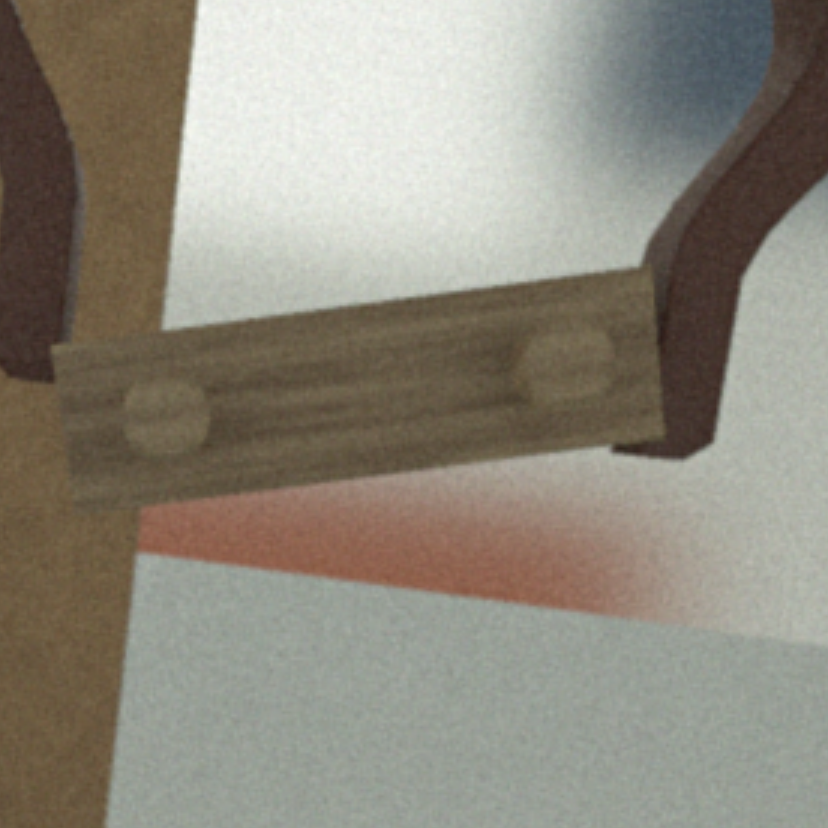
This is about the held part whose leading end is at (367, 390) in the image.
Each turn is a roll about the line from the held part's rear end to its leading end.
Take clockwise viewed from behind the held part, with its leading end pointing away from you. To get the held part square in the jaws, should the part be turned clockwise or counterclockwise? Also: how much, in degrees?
Counterclockwise, 14.3°
